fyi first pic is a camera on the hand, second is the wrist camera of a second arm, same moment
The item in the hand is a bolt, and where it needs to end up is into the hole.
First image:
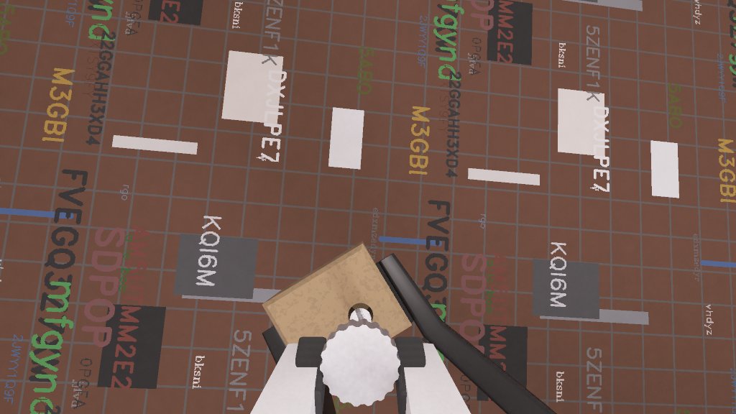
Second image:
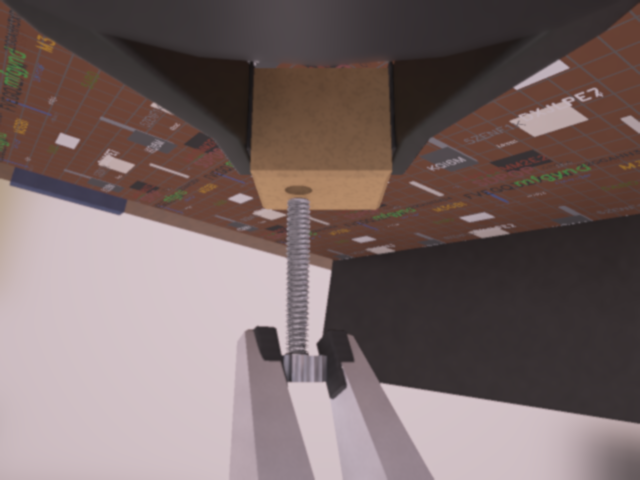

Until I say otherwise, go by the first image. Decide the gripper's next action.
It's lined up and straight, so push it straight in.
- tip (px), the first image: (360, 318)
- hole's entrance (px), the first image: (360, 315)
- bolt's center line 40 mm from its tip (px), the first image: (360, 359)
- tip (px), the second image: (298, 200)
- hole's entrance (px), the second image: (298, 190)
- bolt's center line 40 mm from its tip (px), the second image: (296, 363)
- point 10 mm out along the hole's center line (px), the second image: (298, 227)
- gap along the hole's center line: 2.9 mm
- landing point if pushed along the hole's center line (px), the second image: (298, 190)
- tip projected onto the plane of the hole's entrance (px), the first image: (360, 316)
